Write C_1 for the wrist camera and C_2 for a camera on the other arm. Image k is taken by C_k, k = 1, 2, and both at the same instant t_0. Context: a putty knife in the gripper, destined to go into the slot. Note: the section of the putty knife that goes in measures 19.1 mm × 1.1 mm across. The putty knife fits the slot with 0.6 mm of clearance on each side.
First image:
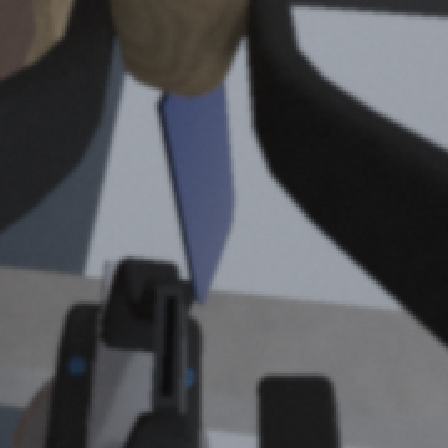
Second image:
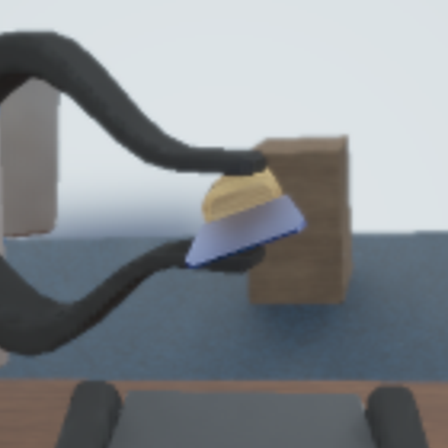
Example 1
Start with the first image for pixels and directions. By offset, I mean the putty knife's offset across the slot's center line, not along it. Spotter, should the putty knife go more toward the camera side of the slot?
No

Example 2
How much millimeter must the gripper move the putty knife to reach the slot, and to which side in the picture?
10.6 mm to the left

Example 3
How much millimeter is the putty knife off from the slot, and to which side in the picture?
10.6 mm to the right

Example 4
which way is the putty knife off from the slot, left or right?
right

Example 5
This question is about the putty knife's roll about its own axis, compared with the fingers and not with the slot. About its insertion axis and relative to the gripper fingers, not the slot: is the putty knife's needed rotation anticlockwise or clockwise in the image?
anticlockwise

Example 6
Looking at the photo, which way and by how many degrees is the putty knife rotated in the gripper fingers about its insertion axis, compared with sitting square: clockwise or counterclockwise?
clockwise, 20°

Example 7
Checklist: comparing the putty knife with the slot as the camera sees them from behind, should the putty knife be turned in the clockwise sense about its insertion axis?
No

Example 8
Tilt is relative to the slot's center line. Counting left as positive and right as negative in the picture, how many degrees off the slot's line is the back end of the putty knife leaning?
4°

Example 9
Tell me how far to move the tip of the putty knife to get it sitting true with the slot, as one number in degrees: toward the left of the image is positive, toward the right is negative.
4°
